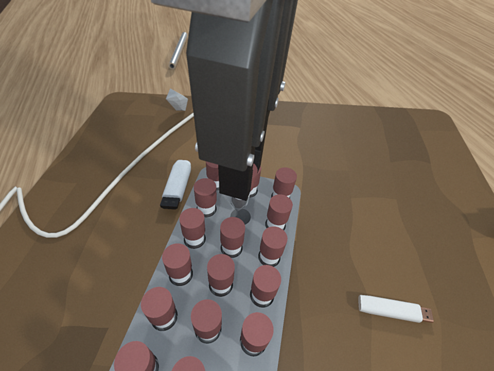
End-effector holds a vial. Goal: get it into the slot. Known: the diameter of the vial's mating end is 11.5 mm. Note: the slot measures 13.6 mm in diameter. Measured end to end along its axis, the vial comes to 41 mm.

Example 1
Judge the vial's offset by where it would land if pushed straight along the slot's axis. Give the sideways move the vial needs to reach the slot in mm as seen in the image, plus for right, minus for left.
+2.5 mm
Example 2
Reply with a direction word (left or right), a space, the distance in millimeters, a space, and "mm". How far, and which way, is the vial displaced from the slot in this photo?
left 2.5 mm
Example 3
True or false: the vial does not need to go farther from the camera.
True
